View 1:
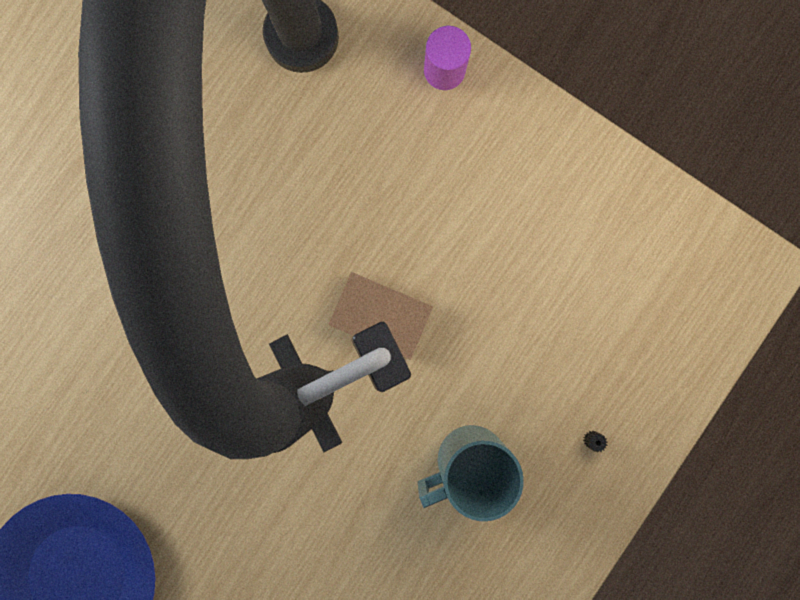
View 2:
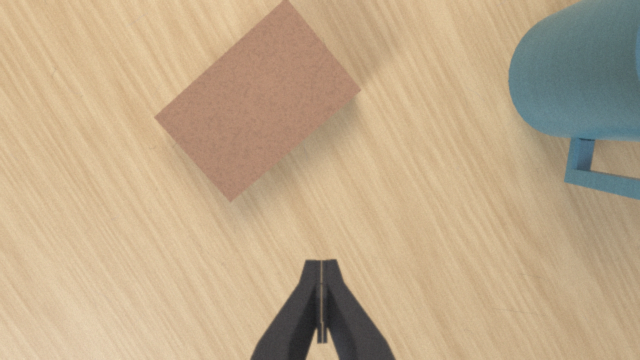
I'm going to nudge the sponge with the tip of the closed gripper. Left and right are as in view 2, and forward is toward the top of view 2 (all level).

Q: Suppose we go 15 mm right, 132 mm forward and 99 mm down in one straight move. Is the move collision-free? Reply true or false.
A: false
